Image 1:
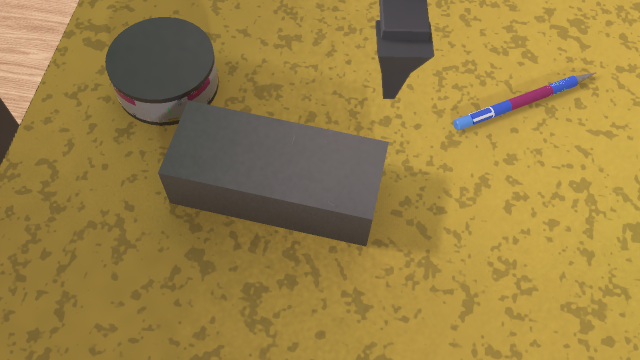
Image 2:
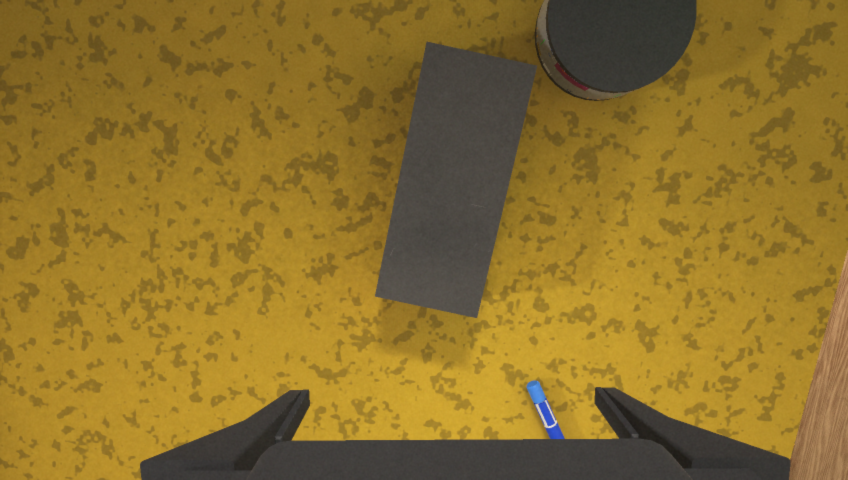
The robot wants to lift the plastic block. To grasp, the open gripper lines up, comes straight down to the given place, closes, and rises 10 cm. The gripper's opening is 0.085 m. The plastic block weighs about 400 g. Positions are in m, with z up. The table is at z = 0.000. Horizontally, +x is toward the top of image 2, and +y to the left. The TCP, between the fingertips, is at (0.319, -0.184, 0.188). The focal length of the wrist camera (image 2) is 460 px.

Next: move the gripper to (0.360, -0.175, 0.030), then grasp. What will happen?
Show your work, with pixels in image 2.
Open fingertips: (358, 215) and (494, 213)
Their height above the table: 0.030 m
Way in: a finger hits the plastic block at (501, 217).
Answer: A finger hits the plastic block on the way in.
